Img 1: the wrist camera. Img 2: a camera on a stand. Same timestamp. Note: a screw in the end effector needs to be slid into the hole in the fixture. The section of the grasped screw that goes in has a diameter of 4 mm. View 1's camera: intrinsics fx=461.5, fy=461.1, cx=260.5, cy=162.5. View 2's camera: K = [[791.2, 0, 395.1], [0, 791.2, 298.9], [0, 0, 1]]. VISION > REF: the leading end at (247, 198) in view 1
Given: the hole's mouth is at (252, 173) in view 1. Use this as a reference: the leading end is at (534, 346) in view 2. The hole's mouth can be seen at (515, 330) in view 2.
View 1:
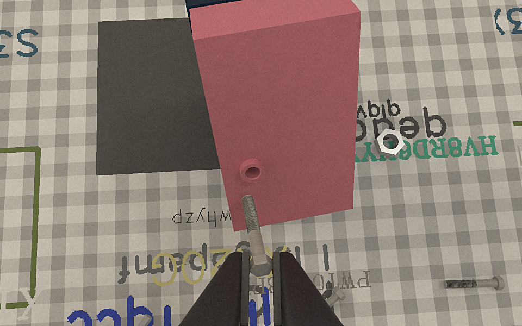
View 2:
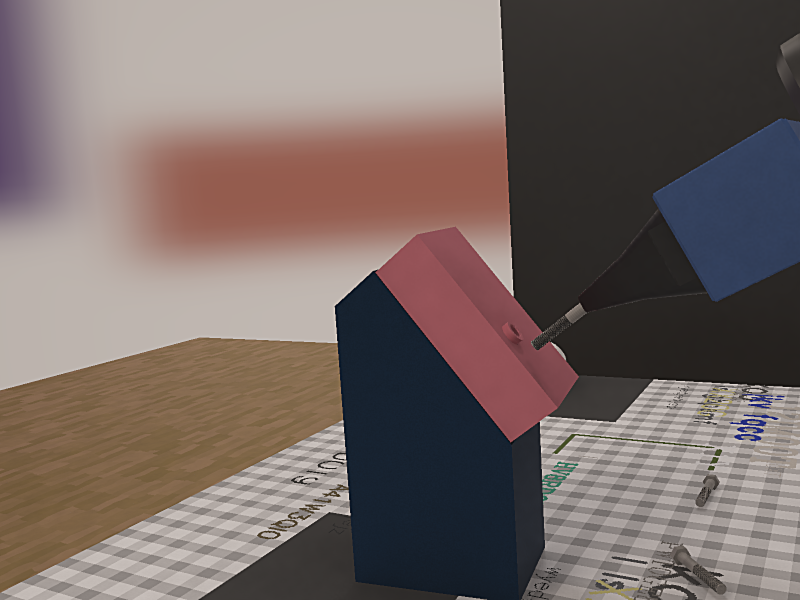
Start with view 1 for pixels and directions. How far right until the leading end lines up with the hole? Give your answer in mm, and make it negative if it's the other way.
+3
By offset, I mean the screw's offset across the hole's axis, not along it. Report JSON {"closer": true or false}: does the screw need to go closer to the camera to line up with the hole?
{"closer": true}
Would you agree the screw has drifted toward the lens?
No
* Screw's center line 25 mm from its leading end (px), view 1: (259, 260)
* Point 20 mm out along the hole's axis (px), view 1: (263, 219)
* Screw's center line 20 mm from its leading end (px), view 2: (580, 310)
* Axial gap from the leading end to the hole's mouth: 3 mm
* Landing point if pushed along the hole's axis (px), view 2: (528, 350)
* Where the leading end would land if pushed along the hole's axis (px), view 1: (246, 193)
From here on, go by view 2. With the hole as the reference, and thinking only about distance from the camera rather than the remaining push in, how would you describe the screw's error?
Closer to the camera than the target
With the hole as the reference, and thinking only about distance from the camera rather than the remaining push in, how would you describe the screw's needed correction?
Further from the camera
